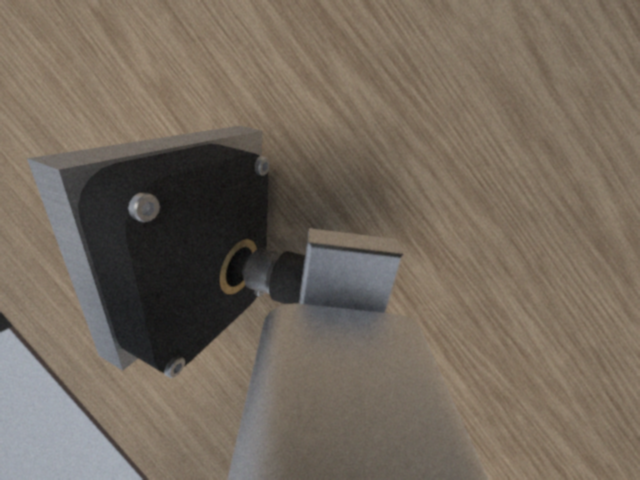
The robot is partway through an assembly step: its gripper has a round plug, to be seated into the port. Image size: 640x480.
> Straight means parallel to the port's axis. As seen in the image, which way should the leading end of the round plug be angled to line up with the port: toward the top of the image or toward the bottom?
top
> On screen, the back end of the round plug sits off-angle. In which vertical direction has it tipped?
Up
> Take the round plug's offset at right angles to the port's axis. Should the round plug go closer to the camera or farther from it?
Closer
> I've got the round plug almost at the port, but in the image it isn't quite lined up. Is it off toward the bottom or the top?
top
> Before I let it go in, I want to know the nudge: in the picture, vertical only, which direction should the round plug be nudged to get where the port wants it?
Down
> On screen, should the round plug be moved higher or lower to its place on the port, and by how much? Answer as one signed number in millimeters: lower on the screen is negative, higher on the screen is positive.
-2 mm
